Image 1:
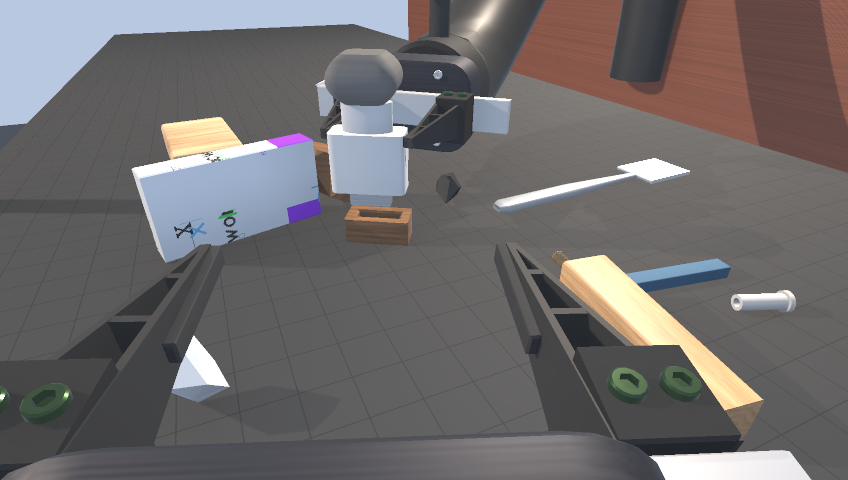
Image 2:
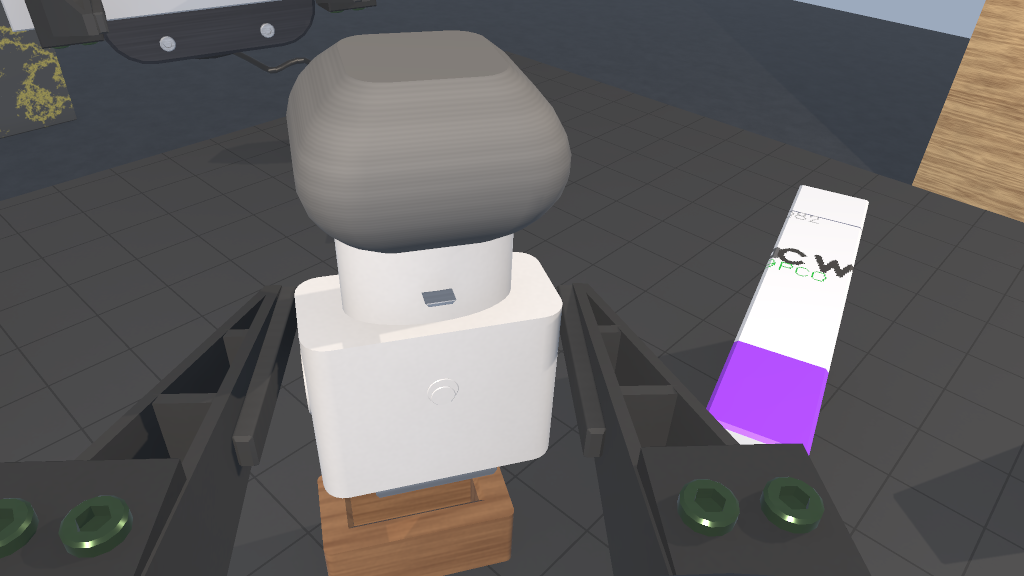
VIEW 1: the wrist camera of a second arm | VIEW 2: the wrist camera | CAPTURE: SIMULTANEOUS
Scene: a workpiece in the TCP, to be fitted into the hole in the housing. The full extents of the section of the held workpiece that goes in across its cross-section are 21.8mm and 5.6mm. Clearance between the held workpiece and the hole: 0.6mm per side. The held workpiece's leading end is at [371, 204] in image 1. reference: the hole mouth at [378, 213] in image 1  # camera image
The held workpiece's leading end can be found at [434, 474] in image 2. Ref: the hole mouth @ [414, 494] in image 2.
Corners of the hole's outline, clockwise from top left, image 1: [359, 210], [400, 212], [398, 218], [356, 215]
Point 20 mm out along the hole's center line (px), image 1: [377, 179]
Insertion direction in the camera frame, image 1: [0.00, 0.86, 0.50]
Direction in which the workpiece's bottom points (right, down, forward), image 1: [0.00, 0.86, 0.50]
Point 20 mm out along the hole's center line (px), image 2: [409, 418]
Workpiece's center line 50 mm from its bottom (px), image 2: [426, 240]
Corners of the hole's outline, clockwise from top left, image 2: [349, 492], [470, 469], [479, 496], [353, 522]
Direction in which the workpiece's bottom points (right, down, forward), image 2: [-0.04, 0.81, 0.58]
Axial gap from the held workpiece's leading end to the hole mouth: 5.4 mm
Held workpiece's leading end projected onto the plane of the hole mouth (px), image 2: [435, 493]
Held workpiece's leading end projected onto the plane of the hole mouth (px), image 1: [372, 213]

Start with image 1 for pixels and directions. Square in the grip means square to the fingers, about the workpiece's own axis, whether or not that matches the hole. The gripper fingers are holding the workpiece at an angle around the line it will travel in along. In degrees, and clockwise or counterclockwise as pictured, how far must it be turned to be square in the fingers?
13.0 degrees, clockwise

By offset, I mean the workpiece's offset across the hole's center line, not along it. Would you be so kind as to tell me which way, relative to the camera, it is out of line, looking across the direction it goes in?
Away from the camera

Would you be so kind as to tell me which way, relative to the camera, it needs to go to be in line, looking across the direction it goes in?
Toward the camera

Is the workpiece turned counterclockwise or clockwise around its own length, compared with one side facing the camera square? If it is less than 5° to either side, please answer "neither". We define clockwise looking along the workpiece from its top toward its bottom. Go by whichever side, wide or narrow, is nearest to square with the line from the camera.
Clockwise

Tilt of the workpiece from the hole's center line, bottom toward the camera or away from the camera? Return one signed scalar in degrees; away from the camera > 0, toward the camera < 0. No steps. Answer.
0.0

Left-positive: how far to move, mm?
-3.5 mm

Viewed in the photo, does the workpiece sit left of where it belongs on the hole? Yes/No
Yes
